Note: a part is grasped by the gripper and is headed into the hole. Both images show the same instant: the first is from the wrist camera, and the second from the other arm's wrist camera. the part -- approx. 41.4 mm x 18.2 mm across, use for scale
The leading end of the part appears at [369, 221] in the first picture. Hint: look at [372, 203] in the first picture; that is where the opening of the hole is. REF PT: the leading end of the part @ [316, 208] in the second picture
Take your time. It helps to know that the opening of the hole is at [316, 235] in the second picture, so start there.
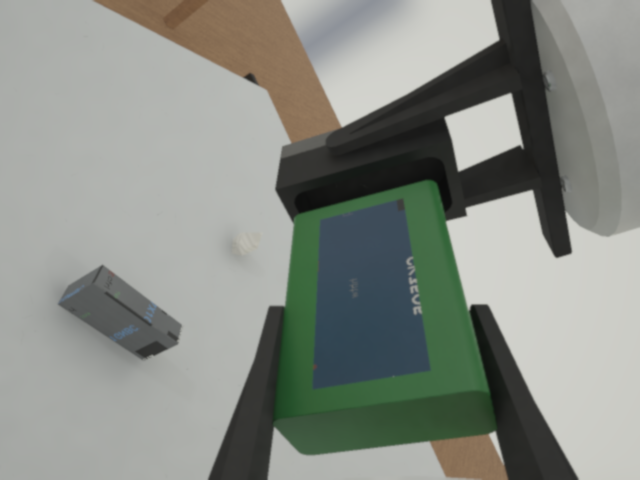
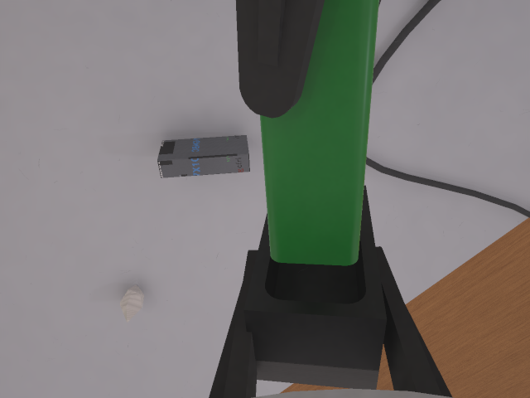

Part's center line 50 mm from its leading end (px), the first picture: [380, 377]
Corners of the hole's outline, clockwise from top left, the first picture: [289, 195], [441, 153], [454, 211], [315, 245]
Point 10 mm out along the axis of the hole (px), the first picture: [374, 225]
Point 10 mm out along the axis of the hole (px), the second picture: [317, 202]
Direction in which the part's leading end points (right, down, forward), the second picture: [0.07, 0.85, 0.53]
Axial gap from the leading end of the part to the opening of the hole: 0.73 cm
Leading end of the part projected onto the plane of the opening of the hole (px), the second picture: [315, 231]
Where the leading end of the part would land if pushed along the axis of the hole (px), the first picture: [368, 205]

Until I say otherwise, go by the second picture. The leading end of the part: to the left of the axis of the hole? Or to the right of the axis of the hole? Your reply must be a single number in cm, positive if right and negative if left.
-0.02

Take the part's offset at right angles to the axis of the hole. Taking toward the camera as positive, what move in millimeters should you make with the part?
1.5 mm

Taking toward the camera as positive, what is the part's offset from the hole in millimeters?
-1.5 mm

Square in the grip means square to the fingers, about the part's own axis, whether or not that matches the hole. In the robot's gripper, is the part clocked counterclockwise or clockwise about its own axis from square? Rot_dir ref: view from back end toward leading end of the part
Counterclockwise

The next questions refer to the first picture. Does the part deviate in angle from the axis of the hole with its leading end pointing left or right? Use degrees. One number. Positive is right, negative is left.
0
